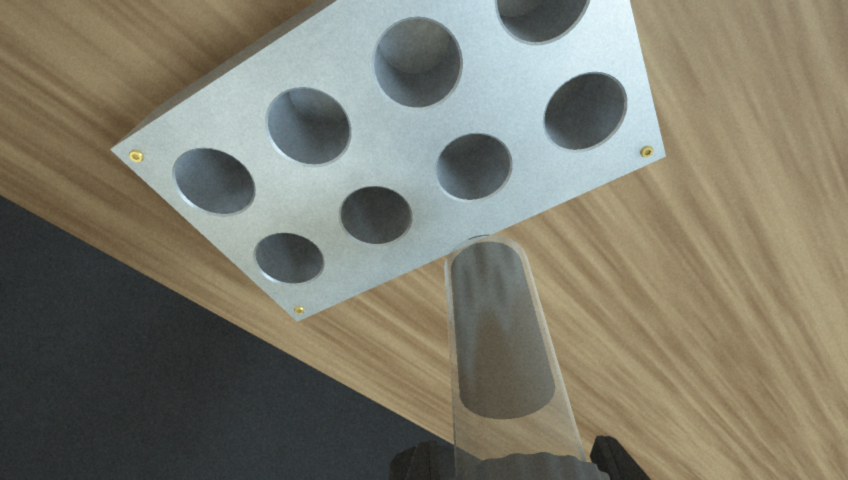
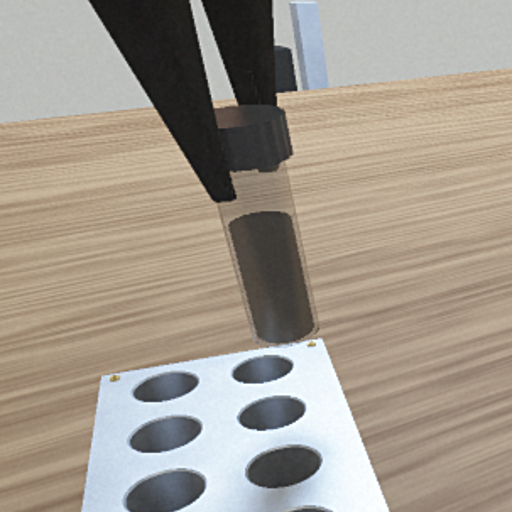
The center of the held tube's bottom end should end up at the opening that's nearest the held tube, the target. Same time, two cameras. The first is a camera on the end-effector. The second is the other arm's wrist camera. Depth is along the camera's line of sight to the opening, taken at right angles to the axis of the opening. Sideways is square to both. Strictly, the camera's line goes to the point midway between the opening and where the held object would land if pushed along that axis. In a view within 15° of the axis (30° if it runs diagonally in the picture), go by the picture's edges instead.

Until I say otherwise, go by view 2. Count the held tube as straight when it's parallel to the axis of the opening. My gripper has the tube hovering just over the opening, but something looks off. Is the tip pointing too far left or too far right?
Too far right.
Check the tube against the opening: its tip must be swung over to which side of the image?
Left
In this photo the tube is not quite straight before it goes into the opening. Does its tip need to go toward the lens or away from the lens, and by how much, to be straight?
Toward the lens, 2.1°
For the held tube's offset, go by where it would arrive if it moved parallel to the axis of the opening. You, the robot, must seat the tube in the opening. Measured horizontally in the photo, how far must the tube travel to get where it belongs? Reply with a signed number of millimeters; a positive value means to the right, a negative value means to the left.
-10.8 mm
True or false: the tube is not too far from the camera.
True
